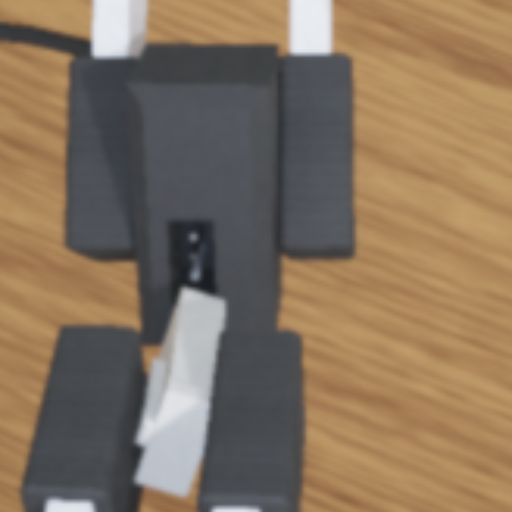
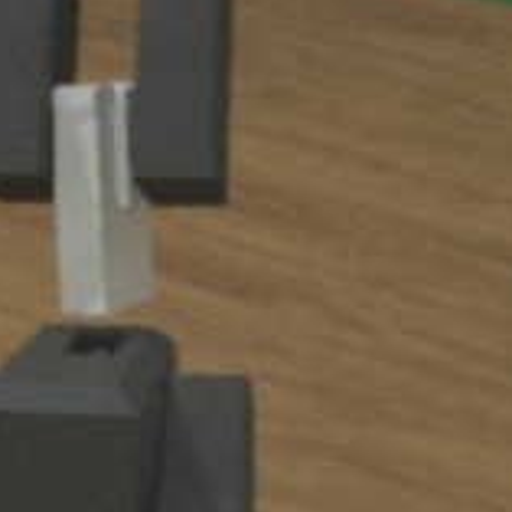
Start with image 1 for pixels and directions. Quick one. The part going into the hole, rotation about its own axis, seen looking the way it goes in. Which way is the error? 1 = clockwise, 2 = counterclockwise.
1
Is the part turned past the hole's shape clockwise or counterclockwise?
clockwise
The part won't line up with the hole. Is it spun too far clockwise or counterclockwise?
It's spun 20° too far clockwise.
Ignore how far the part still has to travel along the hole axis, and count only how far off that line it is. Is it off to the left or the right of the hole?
right
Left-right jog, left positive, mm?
2 mm
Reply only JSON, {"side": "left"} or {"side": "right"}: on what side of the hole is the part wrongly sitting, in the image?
{"side": "right"}
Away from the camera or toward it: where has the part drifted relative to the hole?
Away from it
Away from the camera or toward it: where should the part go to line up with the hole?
Toward it
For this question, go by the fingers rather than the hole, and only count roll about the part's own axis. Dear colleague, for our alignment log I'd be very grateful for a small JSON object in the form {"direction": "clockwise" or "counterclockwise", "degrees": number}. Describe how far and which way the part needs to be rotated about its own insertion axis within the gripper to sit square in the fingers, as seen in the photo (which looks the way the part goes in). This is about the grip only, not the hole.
{"direction": "counterclockwise", "degrees": 20}
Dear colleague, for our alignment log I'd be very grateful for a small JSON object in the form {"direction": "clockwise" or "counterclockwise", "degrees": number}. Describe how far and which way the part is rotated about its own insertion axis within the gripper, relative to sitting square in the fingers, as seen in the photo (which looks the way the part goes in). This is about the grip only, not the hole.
{"direction": "clockwise", "degrees": 20}
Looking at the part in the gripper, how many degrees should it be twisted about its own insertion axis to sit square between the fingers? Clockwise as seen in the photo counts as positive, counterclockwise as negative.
-20°
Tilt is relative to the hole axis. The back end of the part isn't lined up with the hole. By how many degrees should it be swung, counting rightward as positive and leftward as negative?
-3°
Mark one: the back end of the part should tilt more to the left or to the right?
left
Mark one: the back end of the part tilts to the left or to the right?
right
